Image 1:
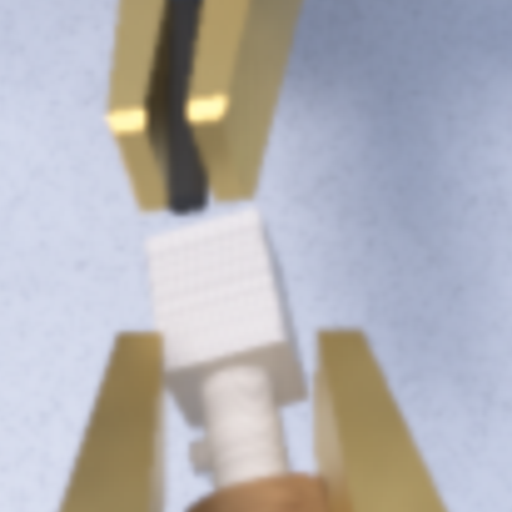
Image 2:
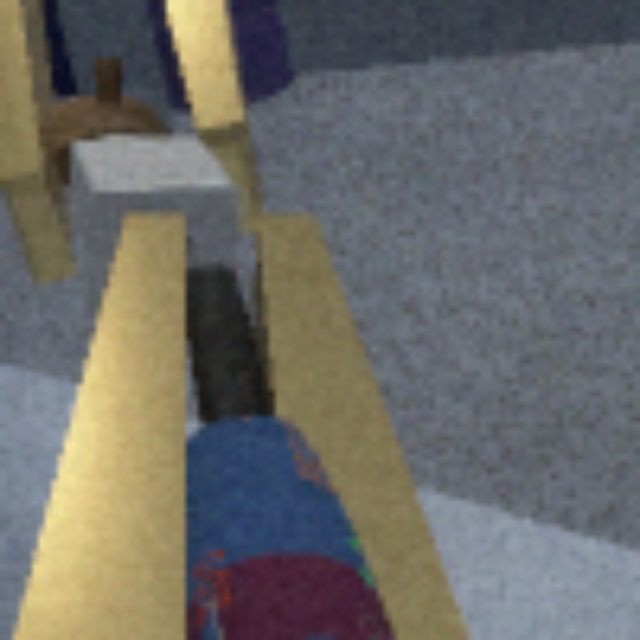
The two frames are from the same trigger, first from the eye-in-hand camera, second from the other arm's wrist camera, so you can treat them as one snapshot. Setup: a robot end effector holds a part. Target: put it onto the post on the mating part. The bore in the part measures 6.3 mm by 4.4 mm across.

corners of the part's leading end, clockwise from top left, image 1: [142, 238], [258, 205], [283, 269], [173, 300]
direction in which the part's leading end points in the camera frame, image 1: [-0.12, -0.73, 0.67]
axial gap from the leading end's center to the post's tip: 9.7 mm
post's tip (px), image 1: [186, 204]
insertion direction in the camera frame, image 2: [0.06, 0.16, -0.99]
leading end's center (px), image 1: [214, 254]
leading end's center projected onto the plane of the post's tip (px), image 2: [169, 282]
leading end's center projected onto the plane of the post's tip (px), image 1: [213, 199]
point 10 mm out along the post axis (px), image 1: [187, 261]
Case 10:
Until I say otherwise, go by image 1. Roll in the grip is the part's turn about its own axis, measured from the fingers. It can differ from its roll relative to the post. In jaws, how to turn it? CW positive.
+15°
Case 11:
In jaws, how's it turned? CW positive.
-15°
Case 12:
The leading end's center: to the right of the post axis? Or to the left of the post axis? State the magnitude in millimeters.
right, 3.7 mm
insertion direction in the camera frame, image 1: [-0.01, -0.75, 0.66]
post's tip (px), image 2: [208, 284]
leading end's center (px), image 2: [165, 251]
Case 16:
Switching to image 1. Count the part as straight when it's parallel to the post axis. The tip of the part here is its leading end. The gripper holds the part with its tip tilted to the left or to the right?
The tip is tilted to the left.
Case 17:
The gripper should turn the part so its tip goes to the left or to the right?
So the tip goes to the right.
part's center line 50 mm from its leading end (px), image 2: [106, 136]
